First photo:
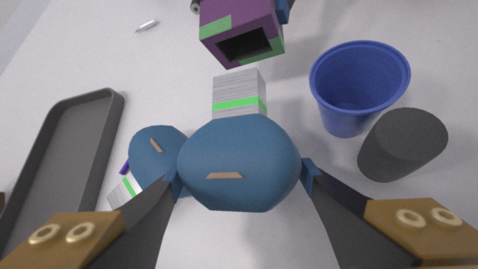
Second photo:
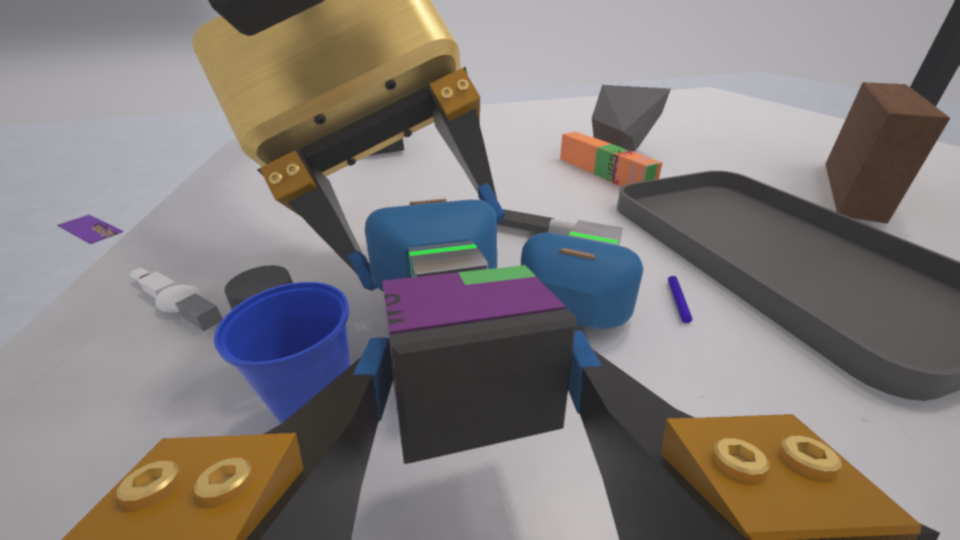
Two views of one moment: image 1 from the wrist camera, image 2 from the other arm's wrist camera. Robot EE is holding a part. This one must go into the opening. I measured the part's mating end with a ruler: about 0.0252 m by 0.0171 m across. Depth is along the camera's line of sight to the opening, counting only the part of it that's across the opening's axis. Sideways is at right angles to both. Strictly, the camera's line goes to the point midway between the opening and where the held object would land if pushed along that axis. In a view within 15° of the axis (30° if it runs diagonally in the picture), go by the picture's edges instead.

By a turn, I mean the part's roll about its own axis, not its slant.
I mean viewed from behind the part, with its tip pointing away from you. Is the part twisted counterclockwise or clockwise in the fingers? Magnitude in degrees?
22° counterclockwise
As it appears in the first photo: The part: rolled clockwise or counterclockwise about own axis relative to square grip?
counterclockwise
